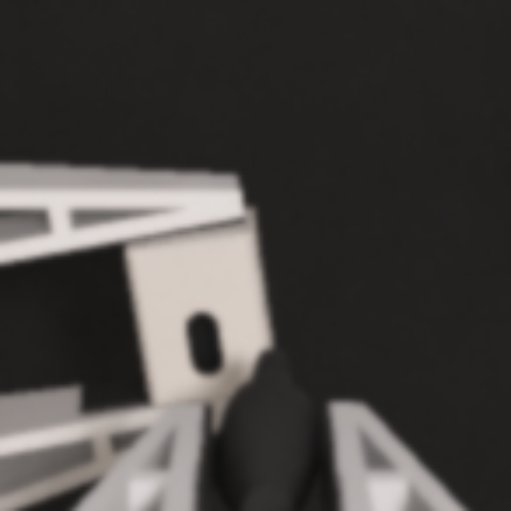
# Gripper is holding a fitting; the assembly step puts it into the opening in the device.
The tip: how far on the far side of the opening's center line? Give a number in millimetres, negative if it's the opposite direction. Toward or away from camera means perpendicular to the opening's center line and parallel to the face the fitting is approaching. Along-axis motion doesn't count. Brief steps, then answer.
Tip at (266, 379), opening at (204, 344)
Gap along the axis ≈ 23.9 mm
Pushed straight in, it lands at (266, 326)
Its miss has a component of 21.0 px toward the camera
Scale that way ≈ 5.93 px/mm
Offset = 21.0 / 5.93 = 3.5 mm
So: -3.5
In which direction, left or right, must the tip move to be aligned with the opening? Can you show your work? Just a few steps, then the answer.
Tip at (266, 379), opening at (204, 344)
Gap along the axis ≈ 23.9 mm
Pushed straight in, it lands at (266, 326)
Its miss has a component of 60.3 px right
Scale that way ≈ 6.29 px/mm
Offset = 60.3 / 6.29 = 9.6 mm
So: Left
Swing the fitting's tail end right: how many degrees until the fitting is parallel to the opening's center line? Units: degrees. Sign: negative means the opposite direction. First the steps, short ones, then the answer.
Tip at (266, 379)
30 mm back along its center line: (266, 463)
If it were straight, that would be at (266, 463)
The difference has a component of 0.0 px right
At about 7.9 px/mm, that's 0.0 / 7.9 = 0.0 mm
Its tail end leans asin(0.0 / 30) = 0° that way
So: 0
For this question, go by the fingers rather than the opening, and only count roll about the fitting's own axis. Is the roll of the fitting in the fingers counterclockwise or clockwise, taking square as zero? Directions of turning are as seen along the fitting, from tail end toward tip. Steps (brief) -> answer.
Across its tip, its midline runs from (251, 375) to (281, 383)
Square in the fingers, that would run from (250, 379) to (282, 379)
So it's rolled about 17° clockwise
So: Clockwise
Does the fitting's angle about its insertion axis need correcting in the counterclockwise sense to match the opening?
Yes.
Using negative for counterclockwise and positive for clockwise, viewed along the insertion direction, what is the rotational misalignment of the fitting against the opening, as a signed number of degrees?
+24°
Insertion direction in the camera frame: [0.09, -0.36, 0.93]
